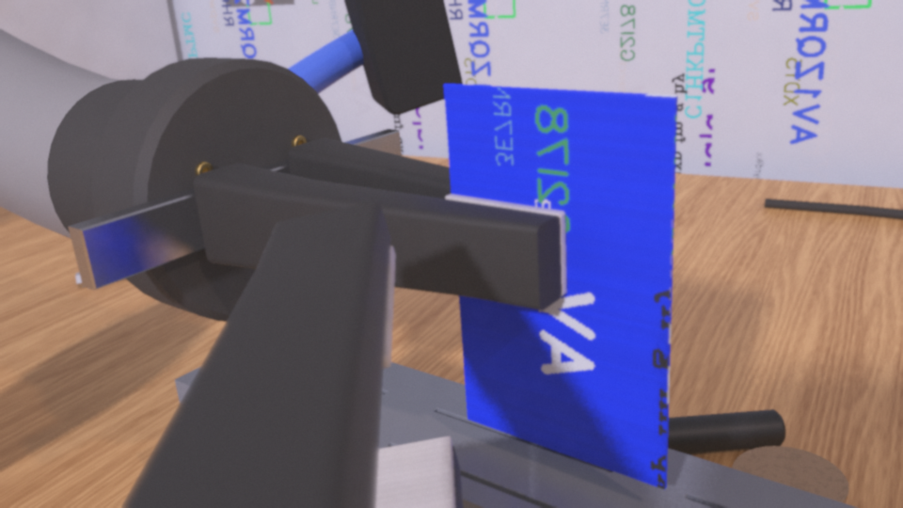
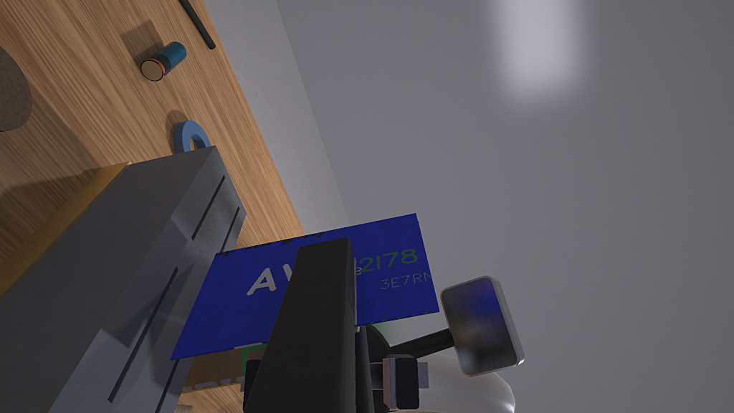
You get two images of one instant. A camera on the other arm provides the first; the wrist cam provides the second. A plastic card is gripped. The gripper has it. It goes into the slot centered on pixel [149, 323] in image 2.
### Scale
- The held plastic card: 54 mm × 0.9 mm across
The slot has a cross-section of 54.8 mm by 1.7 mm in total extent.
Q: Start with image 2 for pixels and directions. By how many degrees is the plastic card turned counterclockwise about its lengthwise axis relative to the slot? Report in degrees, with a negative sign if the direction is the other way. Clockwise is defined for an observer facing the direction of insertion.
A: -1
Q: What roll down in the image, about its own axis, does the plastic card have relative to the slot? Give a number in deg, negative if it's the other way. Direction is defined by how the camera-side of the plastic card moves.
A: -1
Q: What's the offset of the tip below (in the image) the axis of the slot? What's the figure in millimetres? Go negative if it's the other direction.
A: -5.2
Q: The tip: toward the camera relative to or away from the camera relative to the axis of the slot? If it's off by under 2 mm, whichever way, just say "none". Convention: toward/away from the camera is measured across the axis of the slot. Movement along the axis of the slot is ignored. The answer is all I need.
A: away
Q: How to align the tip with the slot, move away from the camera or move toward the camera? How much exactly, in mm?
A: toward, 18.6 mm
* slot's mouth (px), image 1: [517, 437]
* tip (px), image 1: [559, 451]
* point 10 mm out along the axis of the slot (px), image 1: [515, 404]
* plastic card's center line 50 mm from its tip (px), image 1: [553, 255]
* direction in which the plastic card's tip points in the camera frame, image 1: [0.07, 0.93, 0.35]
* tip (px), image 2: [196, 299]
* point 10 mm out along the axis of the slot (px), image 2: [178, 318]
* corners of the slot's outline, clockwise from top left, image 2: [176, 267], [178, 271], [112, 400], [109, 397]
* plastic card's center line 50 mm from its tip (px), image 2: [327, 274]
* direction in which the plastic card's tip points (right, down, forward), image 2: [-0.98, 0.20, 0.08]
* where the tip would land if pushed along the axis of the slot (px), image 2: [178, 302]
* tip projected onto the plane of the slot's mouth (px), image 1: [559, 475]
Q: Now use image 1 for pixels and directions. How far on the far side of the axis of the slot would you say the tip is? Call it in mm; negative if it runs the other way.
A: -16.4
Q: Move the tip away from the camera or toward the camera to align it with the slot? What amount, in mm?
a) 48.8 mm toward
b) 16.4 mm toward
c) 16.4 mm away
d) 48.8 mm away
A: c
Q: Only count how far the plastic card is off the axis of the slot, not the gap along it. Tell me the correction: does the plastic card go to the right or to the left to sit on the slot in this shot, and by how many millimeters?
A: To the left, 10.2 millimeters
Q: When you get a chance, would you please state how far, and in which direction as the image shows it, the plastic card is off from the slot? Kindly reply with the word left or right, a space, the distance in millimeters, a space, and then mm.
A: right 10.2 mm
